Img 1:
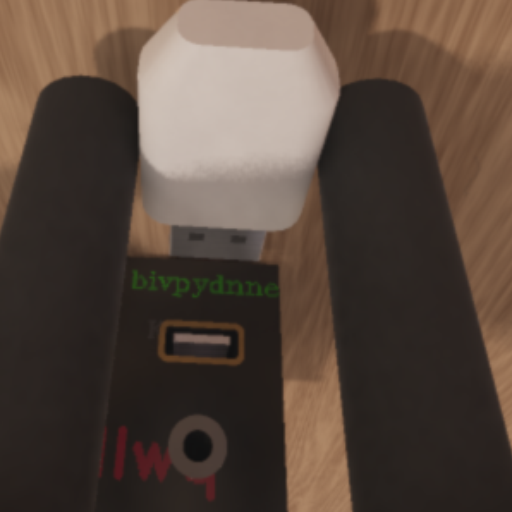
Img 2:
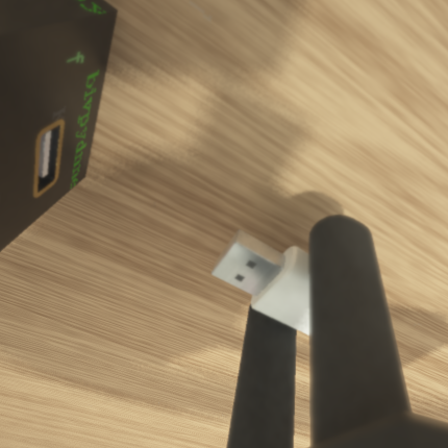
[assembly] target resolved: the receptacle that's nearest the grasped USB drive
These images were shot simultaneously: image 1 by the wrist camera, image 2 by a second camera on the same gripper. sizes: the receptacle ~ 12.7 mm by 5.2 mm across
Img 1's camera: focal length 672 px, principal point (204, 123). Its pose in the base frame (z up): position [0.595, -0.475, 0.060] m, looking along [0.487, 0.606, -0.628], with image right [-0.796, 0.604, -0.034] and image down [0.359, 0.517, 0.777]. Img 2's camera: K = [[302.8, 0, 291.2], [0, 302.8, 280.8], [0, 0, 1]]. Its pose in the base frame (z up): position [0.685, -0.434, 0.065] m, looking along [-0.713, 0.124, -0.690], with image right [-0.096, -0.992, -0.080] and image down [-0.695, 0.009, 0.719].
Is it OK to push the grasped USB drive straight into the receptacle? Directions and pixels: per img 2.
Yes. It's lined up and straight, so push it straight in.
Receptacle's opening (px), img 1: (201, 342)
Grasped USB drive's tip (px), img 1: (214, 244)
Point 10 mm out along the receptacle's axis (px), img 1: (204, 319)
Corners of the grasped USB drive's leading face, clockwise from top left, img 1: (171, 226), (259, 231), (259, 261), (168, 256)
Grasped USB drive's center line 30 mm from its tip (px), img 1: (235, 97)
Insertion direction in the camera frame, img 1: [-0.05, 0.63, 0.78]
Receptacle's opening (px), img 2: (48, 160)
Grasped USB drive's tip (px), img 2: (224, 252)
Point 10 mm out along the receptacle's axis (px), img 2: (107, 191)
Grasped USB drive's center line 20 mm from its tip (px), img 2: (298, 292)
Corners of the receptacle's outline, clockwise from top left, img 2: (40, 135), (60, 123), (54, 179), (36, 194)
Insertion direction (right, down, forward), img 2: [-0.82, -0.44, -0.37]
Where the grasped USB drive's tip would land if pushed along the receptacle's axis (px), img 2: (49, 159)
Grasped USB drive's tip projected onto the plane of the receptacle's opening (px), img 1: (201, 340)
